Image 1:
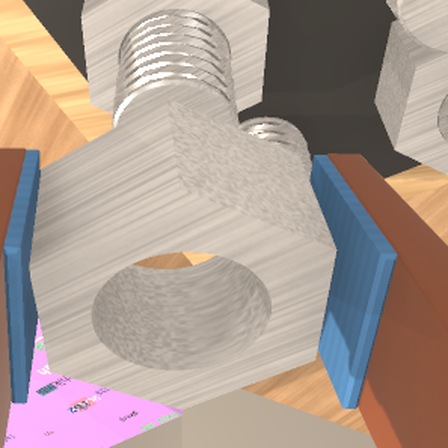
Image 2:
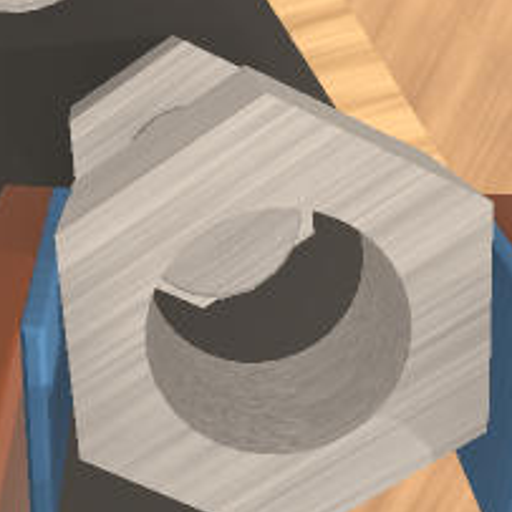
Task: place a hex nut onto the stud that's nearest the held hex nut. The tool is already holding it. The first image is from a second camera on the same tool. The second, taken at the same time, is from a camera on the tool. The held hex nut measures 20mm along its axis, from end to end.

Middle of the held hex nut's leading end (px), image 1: (169, 216)
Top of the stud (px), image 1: (174, 134)
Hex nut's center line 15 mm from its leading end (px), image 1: (177, 286)
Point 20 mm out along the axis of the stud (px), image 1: (174, 207)
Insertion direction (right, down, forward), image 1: [0.09, -0.64, 0.76]
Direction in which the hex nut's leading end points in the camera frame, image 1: [0.01, -0.61, 0.79]
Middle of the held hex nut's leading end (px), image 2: (254, 263)
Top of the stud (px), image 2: (218, 217)
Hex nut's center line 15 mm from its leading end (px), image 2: (270, 313)
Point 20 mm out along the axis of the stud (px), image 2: (243, 258)
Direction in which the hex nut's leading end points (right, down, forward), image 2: [0.00, -0.27, 0.96]
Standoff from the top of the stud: 22.1 mm
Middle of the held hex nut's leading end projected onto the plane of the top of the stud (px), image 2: (224, 217)
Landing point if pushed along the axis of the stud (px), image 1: (169, 133)
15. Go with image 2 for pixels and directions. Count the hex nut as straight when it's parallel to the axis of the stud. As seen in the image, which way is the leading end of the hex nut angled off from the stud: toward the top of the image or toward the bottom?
top
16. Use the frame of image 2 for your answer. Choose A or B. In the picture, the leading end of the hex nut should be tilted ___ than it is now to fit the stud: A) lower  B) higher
A
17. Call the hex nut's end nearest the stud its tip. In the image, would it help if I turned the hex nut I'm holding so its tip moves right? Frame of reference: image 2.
No
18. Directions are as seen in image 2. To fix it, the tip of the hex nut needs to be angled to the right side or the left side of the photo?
It needs to be angled to the left side.
